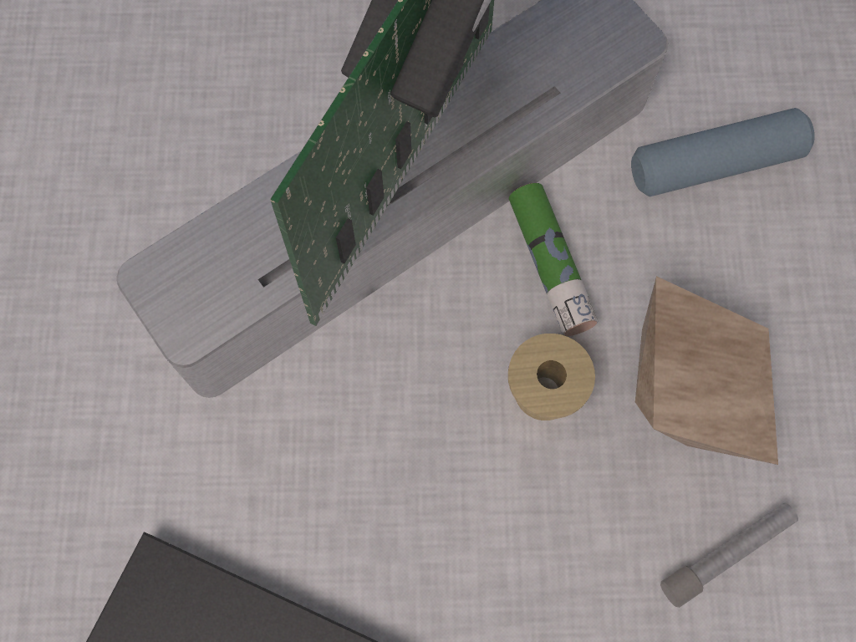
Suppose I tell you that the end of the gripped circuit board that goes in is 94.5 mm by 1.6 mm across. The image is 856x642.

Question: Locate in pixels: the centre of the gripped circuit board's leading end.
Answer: (406, 169)
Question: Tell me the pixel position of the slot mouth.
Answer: (414, 183)
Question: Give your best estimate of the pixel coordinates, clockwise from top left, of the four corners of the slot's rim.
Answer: (262, 276), (550, 88), (556, 95), (268, 284)
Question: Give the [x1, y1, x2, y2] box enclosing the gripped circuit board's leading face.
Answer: [315, 35, 487, 318]
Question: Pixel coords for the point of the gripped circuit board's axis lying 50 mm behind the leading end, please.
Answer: (399, 48)
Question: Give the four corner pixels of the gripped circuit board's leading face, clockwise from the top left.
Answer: (482, 35), (487, 38), (321, 318), (315, 315)
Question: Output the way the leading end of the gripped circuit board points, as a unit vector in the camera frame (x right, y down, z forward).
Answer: [0.01, 0.36, 0.93]
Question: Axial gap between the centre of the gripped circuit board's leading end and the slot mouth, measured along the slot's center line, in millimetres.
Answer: 10.1 mm
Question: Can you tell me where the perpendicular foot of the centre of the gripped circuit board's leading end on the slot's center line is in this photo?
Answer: (413, 165)
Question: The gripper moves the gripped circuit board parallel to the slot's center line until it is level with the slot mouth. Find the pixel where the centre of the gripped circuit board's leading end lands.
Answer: (407, 186)
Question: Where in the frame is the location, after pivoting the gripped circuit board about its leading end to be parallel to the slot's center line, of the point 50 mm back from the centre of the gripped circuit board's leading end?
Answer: (401, 57)
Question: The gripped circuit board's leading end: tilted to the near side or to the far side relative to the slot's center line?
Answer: near side
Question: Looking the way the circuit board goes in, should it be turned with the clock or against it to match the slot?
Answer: With it
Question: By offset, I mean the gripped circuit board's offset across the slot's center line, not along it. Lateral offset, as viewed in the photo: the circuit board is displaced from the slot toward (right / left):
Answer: Left
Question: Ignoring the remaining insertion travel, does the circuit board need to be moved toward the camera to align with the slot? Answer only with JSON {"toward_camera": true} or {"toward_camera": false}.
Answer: {"toward_camera": false}
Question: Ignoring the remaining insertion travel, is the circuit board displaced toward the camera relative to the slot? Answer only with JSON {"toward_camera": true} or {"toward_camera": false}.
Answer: {"toward_camera": true}
